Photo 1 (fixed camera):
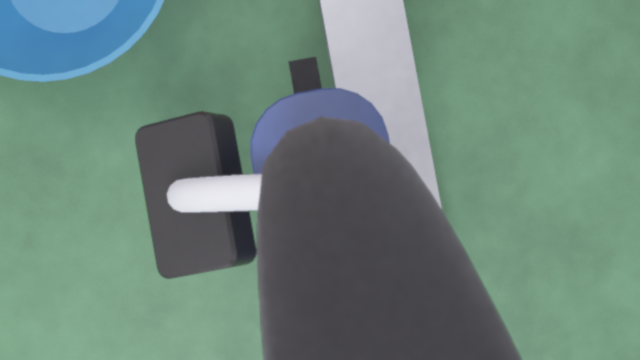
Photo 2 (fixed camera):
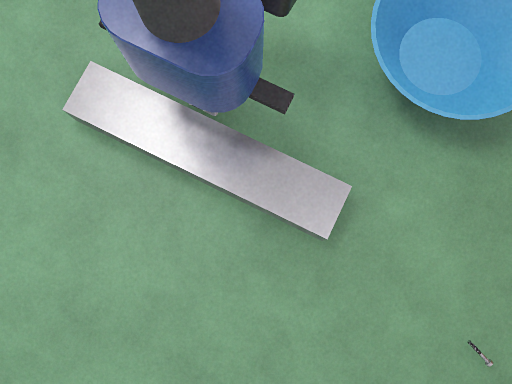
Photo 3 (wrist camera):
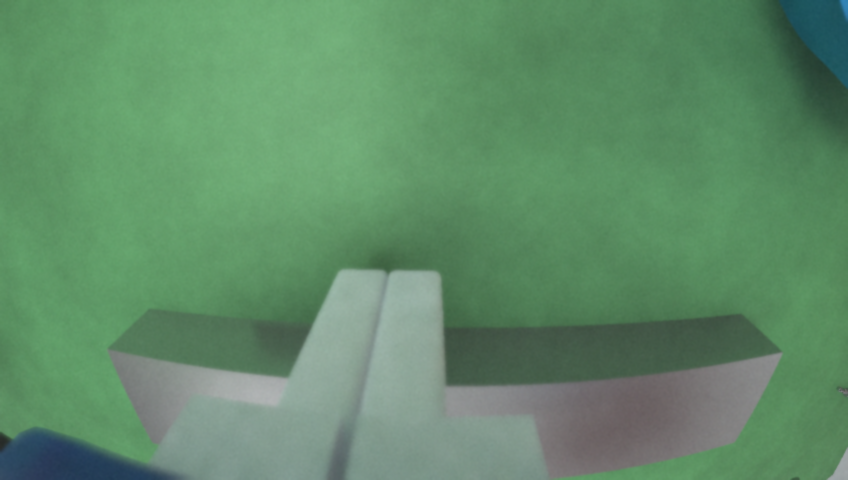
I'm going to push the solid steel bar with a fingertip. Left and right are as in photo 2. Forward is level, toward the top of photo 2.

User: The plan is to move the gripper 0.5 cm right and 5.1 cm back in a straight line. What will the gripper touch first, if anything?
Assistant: The solid steel bar
